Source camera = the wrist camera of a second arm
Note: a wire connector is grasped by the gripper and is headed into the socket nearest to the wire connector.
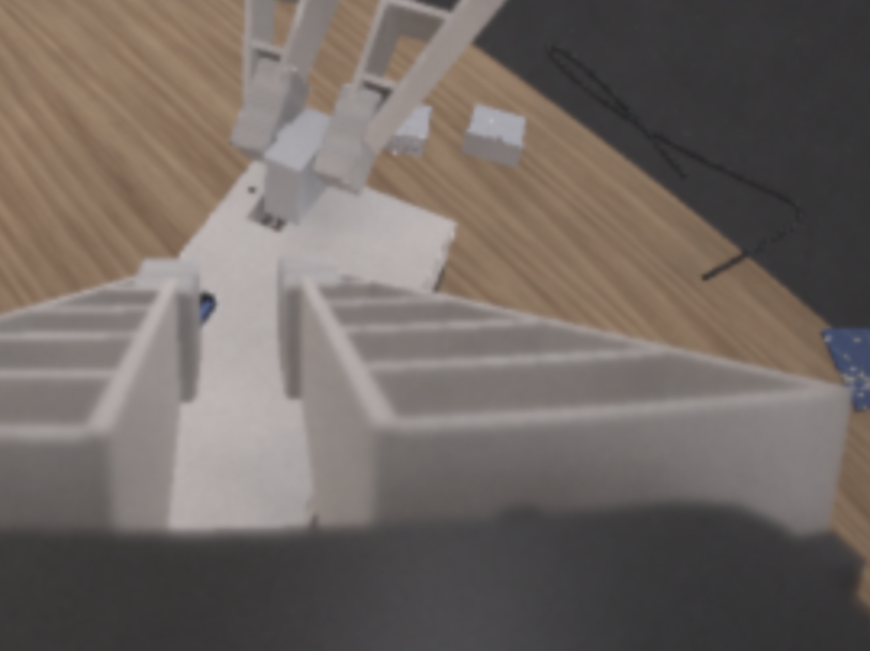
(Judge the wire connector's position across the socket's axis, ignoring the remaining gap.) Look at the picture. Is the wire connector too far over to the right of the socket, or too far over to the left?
right
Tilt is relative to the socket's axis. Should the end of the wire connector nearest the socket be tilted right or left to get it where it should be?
left
